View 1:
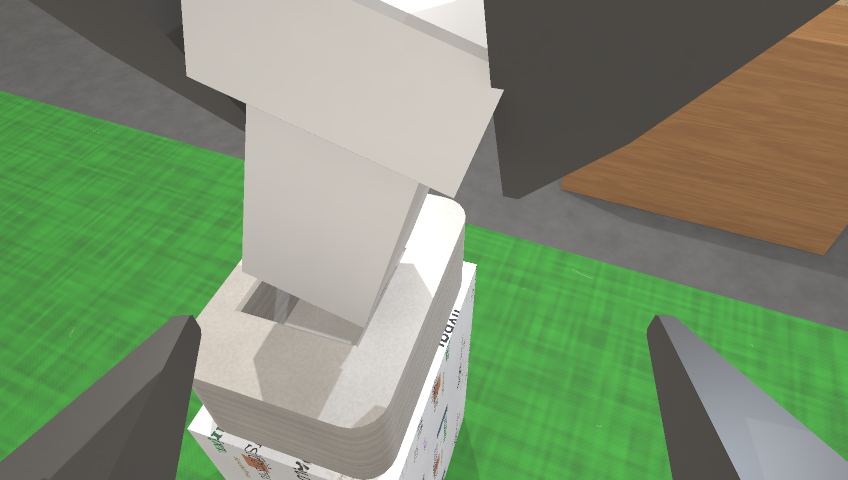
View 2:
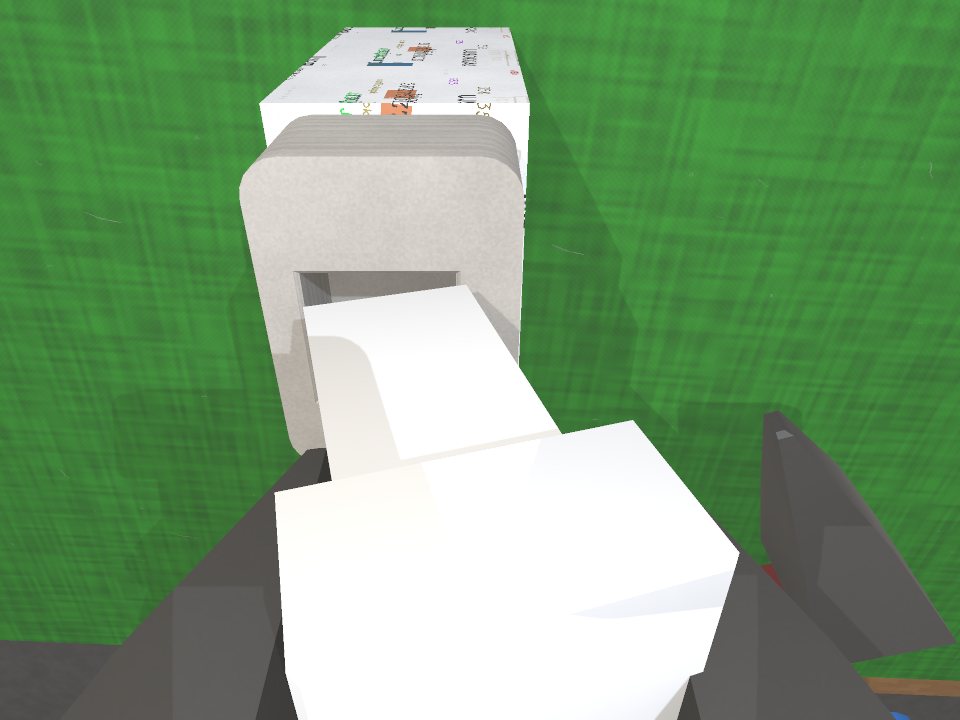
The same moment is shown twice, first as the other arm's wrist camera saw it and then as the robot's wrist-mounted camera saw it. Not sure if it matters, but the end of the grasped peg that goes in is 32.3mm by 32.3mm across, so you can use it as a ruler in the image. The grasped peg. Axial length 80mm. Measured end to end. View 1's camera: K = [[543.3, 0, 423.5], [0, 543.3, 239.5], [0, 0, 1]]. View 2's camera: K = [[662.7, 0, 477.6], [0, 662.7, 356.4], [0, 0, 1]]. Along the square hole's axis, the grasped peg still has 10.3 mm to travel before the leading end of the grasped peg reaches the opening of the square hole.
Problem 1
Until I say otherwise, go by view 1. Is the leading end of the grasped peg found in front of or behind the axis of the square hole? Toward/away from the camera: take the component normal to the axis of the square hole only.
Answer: in front
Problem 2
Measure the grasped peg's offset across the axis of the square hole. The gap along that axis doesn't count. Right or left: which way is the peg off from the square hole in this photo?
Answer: It's off to the right.
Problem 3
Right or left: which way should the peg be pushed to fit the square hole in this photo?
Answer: It should be pushed to the left.
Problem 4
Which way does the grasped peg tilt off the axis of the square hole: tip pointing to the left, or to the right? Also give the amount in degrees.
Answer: left, 14.4 degrees
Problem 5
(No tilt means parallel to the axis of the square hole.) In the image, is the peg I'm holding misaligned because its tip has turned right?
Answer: No
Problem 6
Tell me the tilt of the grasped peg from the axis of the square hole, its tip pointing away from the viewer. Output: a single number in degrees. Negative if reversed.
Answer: +8.8
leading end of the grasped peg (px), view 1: (332, 252)
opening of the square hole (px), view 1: (324, 278)
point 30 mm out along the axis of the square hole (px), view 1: (305, 195)
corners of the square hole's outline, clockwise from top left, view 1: (299, 224), (402, 249), (355, 343), (239, 309)
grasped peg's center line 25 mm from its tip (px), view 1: (347, 187)
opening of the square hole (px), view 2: (383, 341)
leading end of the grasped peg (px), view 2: (392, 364)
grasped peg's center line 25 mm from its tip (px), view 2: (418, 437)
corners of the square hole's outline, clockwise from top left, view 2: (298, 275), (455, 275), (458, 400), (319, 400)
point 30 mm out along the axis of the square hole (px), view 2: (363, 429)
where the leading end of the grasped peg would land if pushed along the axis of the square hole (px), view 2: (397, 337)
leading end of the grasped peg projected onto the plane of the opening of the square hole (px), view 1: (337, 278)
